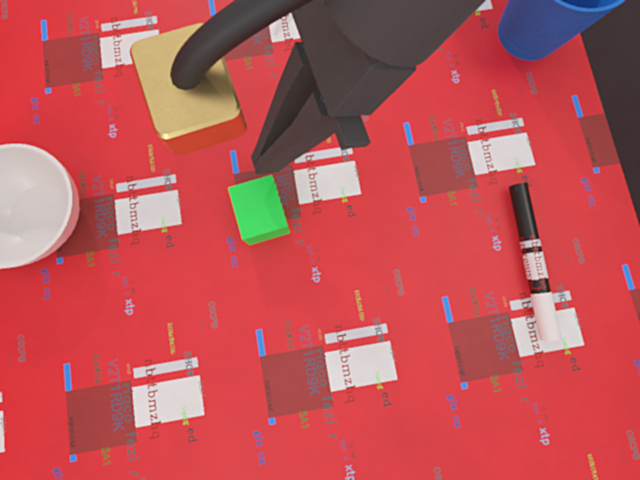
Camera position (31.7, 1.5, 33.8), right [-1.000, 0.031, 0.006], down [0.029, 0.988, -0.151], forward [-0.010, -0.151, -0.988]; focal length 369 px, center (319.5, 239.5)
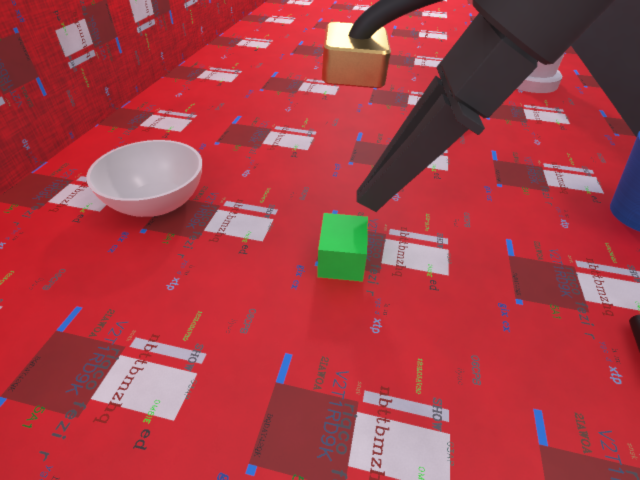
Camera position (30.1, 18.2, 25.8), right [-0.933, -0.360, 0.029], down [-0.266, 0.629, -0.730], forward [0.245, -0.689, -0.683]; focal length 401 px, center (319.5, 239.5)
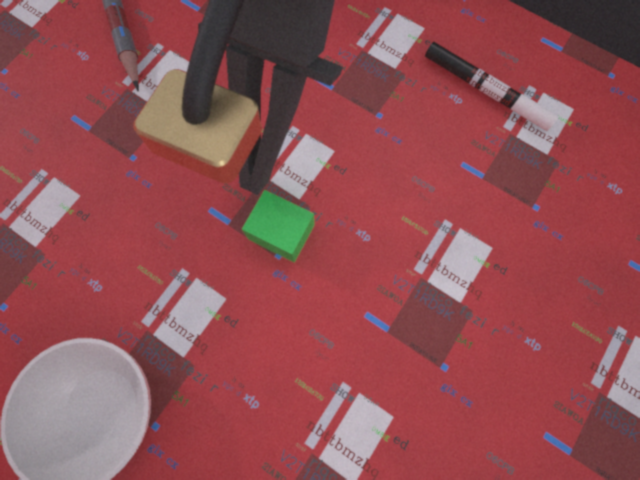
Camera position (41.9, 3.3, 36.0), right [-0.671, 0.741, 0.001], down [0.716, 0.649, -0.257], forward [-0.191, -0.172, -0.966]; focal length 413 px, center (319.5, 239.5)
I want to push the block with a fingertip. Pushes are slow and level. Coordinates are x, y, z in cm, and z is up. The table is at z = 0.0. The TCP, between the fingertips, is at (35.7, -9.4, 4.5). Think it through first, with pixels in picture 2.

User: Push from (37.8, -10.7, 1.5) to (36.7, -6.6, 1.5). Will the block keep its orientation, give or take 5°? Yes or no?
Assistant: Center of mass: (342, 246)
Path: (345, 213) to (343, 243)
The line of the push goes through the center of mass.
That leaves almost no lever to turn it.
Answer: Yes
